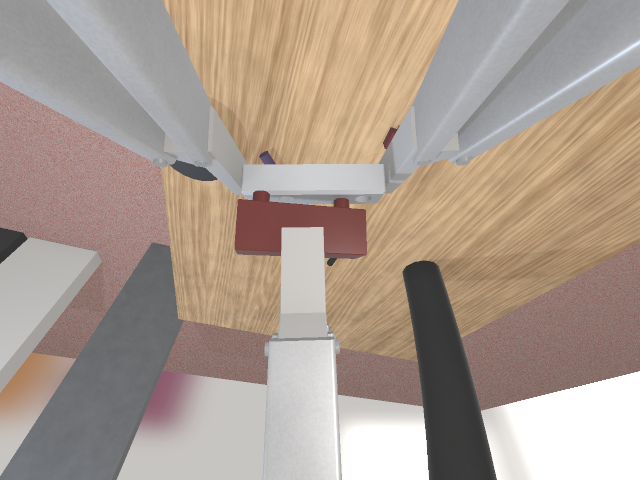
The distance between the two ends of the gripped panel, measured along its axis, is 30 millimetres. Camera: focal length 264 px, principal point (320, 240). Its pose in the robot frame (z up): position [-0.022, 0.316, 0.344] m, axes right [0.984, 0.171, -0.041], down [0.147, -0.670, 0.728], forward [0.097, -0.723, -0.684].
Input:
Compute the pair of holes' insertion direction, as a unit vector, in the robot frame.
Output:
[-0.14, 0.50, -0.86]

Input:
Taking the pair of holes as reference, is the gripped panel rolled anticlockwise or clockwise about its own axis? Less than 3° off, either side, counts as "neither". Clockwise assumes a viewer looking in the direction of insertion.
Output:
Clockwise

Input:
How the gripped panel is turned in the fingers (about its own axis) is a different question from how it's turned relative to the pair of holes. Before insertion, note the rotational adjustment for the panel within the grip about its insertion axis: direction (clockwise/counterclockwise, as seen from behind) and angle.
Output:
Counterclockwise, 11°

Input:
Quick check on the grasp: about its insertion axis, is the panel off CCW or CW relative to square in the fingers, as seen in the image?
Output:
CW

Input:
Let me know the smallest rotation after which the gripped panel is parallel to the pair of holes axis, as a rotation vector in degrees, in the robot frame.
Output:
[-2, 1, 1]

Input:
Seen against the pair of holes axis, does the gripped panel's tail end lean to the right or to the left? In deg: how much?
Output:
Left, 1°

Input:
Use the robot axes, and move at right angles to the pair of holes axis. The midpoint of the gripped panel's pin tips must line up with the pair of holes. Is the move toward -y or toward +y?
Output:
-y

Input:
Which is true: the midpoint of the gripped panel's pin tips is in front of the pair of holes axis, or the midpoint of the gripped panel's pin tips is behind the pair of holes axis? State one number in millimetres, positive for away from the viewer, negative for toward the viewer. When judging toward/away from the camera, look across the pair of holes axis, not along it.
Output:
-7

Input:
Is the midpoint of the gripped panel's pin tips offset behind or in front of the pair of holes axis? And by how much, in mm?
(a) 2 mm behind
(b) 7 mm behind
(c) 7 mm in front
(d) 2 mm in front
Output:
c
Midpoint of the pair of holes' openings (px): (325, 199)
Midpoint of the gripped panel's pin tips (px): (302, 196)
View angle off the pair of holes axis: 69°
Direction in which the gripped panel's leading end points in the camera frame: [0.01, -0.98, 0.19]
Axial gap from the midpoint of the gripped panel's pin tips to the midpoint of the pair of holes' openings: 1 mm
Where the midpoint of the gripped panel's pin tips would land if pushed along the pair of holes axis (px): (302, 194)
